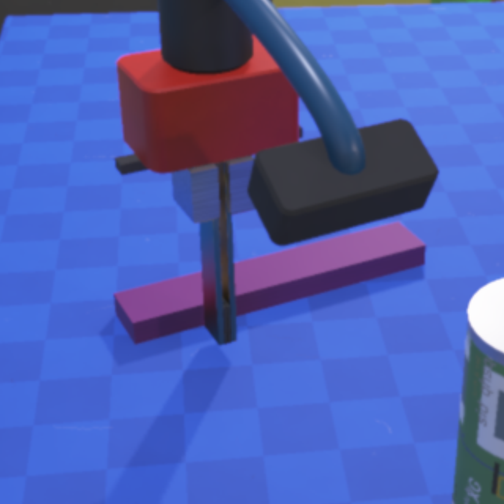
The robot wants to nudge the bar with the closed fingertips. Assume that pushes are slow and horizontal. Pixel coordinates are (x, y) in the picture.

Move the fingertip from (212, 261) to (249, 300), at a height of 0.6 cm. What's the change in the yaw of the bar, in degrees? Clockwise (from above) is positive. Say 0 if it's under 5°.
-23
